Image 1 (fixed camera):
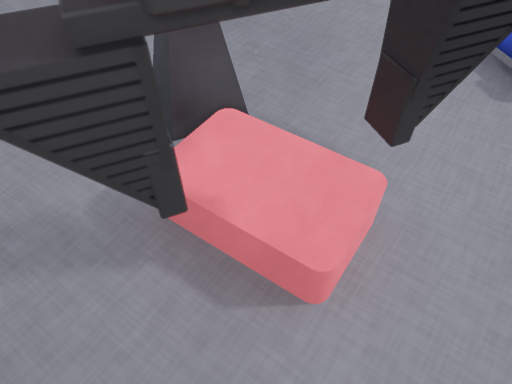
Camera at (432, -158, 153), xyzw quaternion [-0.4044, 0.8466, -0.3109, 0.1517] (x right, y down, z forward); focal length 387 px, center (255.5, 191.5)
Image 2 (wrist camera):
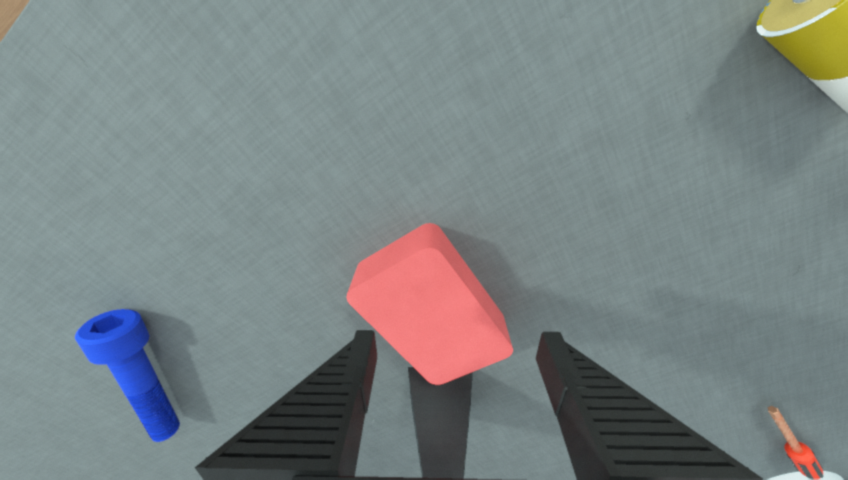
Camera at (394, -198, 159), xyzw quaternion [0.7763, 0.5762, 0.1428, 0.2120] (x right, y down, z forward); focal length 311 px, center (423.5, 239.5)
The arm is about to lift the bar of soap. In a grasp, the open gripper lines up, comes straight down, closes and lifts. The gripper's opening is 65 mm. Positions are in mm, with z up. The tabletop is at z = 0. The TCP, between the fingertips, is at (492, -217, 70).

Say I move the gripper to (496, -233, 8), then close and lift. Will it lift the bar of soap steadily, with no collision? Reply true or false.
false

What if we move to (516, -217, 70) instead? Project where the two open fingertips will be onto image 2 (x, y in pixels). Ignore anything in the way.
(396, 381) and (544, 383)

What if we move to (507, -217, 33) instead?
(397, 308) and (520, 309)

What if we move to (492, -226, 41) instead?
(367, 301) and (500, 301)

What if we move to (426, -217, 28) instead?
(334, 161) and (488, 160)
